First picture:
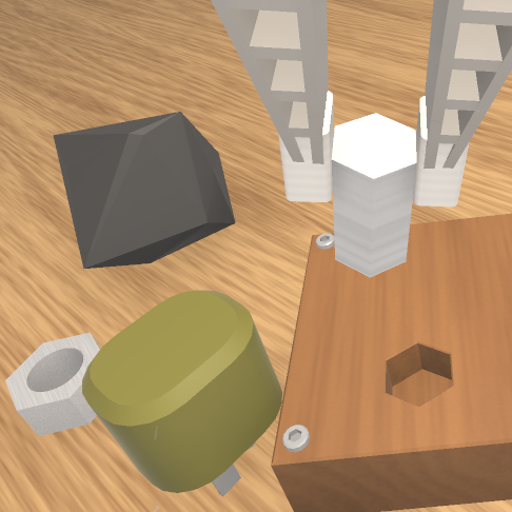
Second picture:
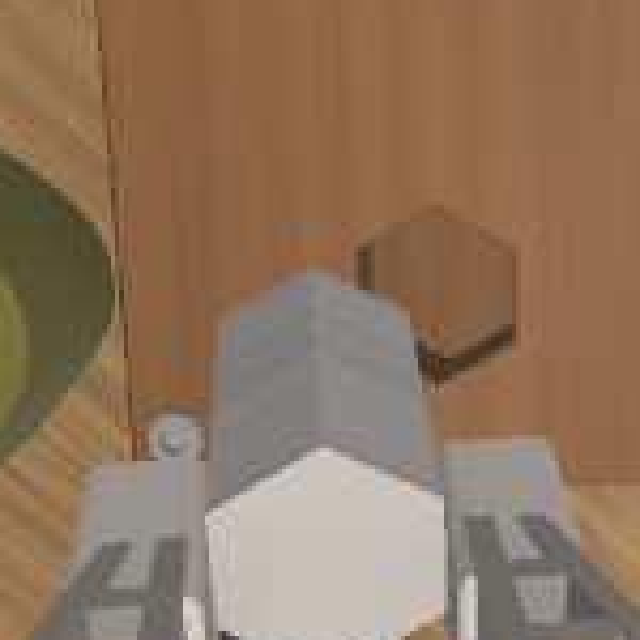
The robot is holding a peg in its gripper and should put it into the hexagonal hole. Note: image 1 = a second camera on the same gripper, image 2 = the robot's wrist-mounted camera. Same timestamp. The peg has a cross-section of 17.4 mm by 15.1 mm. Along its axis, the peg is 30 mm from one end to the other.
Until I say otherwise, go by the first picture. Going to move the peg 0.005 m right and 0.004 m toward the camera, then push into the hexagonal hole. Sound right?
No. Swing the peg's back end 9 degrees left and 13 degrees away from the camera, pivoting on its tip. Then make that move, and guide it straight in.
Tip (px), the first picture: (371,244)
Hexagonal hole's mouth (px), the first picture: (418,372)
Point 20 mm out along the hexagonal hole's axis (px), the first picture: (408,319)
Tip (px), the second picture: (316,365)
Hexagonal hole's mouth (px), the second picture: (436,297)
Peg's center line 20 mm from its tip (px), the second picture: (324,486)
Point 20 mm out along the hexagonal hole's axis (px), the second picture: (413,339)
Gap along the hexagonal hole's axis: 0.042 m
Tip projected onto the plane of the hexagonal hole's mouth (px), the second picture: (386,269)
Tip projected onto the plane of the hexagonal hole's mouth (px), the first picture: (398,364)
